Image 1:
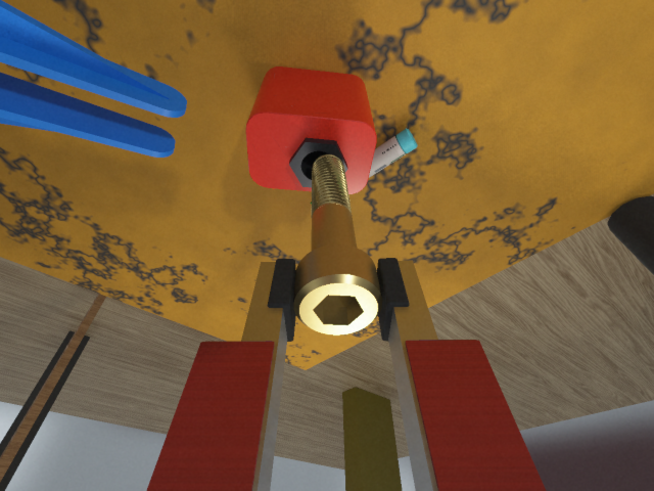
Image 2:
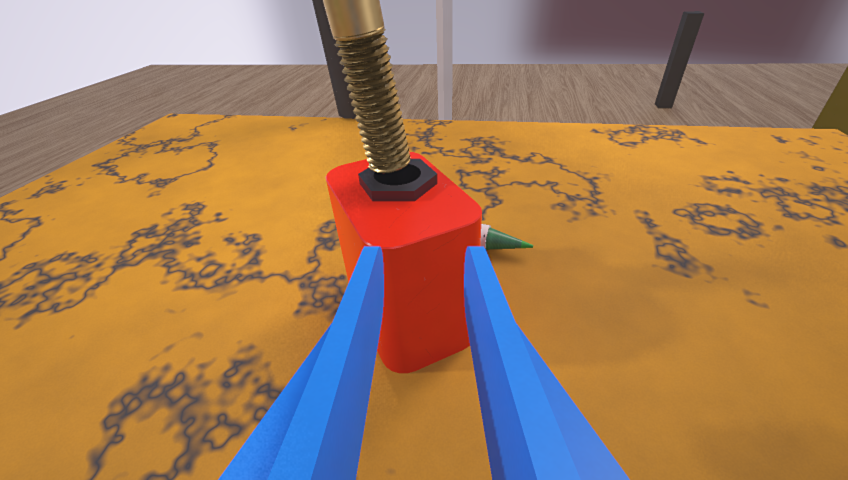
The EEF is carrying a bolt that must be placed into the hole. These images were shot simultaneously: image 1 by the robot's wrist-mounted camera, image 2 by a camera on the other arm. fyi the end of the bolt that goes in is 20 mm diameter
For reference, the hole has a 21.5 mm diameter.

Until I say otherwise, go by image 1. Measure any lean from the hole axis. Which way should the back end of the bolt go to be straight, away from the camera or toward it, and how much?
Away from the camera, 7 degrees.
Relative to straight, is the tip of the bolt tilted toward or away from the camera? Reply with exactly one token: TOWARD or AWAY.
AWAY
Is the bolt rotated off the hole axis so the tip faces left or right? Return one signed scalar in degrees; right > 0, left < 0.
-1
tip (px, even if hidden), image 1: (328, 169)
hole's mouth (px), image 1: (318, 166)
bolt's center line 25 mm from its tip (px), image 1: (329, 189)
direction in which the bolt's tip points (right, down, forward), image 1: [-0.03, -0.63, 0.78]
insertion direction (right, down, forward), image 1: [0.00, -0.71, 0.70]
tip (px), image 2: (390, 163)
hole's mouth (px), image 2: (397, 173)
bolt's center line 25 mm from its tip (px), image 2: (377, 109)
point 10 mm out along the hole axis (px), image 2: (395, 153)
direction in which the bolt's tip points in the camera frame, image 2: [0.16, 0.77, 0.62]
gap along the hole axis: 3.1 mm
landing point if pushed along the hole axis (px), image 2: (390, 169)
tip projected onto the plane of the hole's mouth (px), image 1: (328, 166)
